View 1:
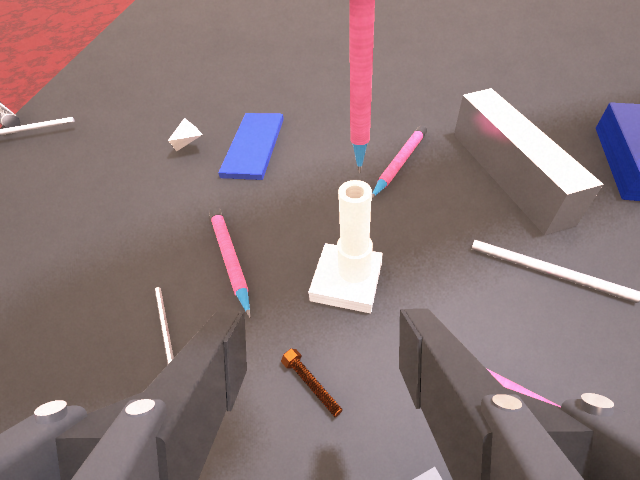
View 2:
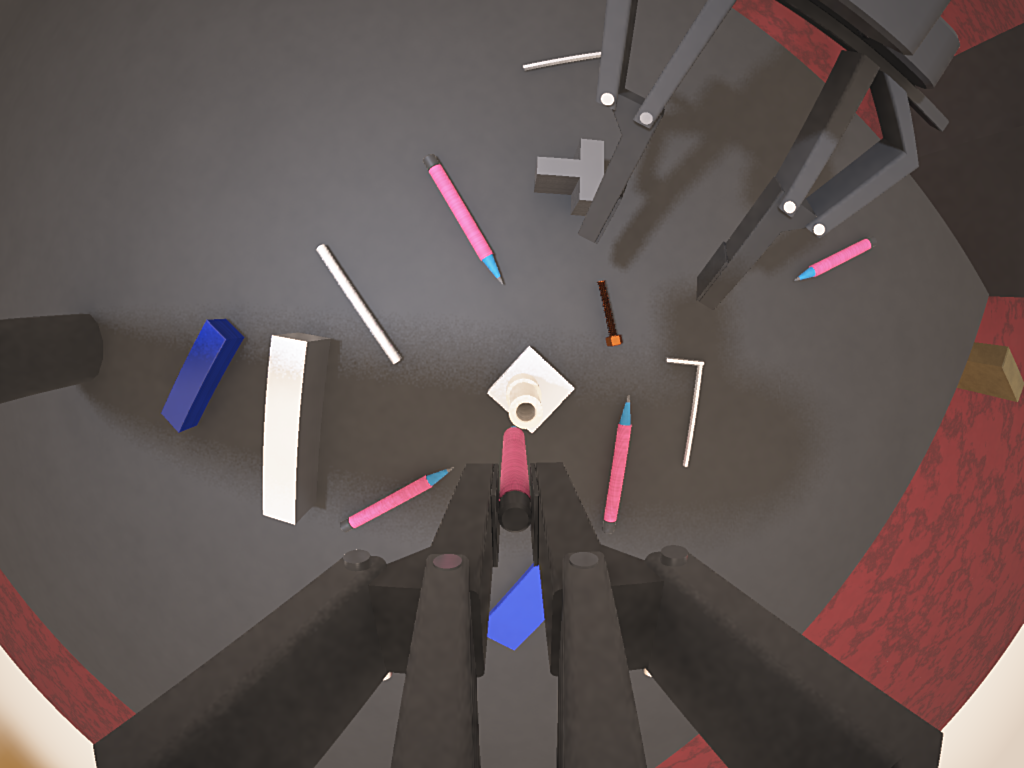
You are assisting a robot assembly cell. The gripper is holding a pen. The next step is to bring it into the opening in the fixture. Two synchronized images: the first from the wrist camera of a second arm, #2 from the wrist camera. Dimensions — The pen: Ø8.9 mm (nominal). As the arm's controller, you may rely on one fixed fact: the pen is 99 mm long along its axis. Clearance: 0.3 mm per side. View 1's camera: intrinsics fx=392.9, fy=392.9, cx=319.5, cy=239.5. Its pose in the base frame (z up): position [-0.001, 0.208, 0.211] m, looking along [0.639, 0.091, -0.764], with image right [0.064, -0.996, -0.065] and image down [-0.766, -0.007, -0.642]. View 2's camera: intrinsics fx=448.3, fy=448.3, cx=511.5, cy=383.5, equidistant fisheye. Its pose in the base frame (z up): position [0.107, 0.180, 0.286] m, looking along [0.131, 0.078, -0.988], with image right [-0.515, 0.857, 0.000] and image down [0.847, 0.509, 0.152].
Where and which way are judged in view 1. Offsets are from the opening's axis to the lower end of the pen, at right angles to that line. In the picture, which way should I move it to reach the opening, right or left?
left

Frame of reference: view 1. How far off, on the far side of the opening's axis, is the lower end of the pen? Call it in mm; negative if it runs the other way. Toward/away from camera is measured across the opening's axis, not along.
8
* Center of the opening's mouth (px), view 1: (354, 191)
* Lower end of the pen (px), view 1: (359, 172)
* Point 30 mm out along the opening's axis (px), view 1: (355, 140)
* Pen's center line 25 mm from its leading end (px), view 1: (360, 129)
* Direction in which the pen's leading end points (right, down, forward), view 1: [0.07, 0.64, 0.76]
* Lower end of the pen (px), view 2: (513, 425)
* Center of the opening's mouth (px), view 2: (526, 412)
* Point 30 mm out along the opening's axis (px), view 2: (528, 427)
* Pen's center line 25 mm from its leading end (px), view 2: (514, 440)
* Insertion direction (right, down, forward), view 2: [0.00, -0.15, 0.99]
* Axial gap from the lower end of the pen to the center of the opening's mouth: 5 mm
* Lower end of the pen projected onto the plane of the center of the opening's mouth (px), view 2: (513, 423)
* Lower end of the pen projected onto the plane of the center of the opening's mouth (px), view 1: (359, 180)
